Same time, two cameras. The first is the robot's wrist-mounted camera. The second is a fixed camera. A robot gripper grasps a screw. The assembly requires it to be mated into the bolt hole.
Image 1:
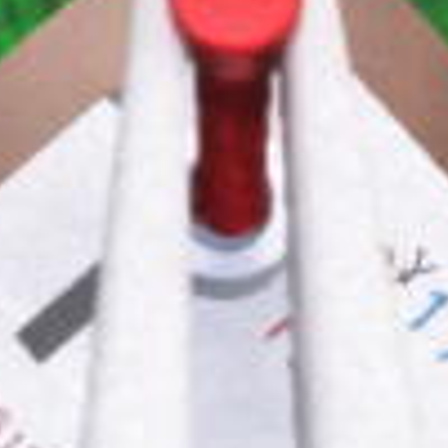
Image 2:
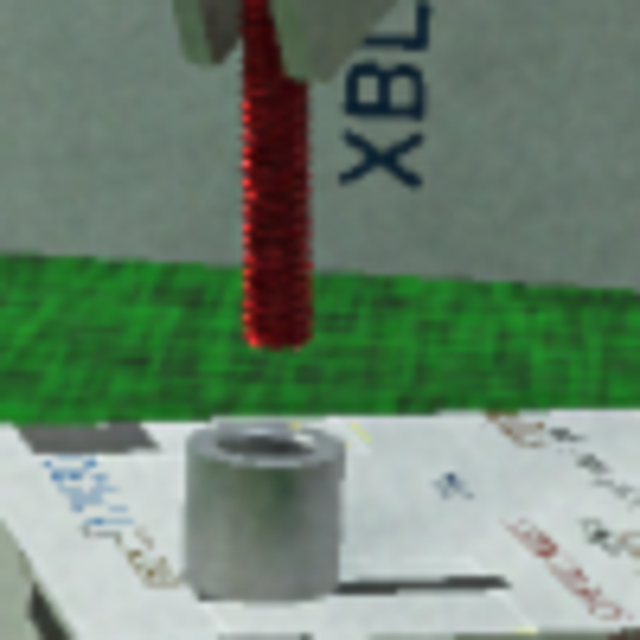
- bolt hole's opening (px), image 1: (225, 200)
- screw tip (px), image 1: (230, 206)
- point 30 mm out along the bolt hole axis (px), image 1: (232, 106)
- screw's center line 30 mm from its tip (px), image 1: (234, 40)
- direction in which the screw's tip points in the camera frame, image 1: [0.04, 0.51, 0.86]
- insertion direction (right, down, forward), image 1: [0.03, 0.39, 0.92]
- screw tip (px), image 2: (278, 338)
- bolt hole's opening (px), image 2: (265, 443)
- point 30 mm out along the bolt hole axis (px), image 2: (284, 21)
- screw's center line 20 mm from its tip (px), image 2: (274, 67)
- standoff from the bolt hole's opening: 7.2 mm
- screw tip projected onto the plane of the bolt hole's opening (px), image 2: (273, 437)
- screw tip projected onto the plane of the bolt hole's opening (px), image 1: (228, 224)

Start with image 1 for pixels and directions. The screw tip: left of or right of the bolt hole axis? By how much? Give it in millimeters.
right, 0.2 mm

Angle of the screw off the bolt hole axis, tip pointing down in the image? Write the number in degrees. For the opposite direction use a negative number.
7.8

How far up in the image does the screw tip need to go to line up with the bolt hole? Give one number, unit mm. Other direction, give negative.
1.8

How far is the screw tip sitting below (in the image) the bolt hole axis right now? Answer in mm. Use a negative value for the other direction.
1.8
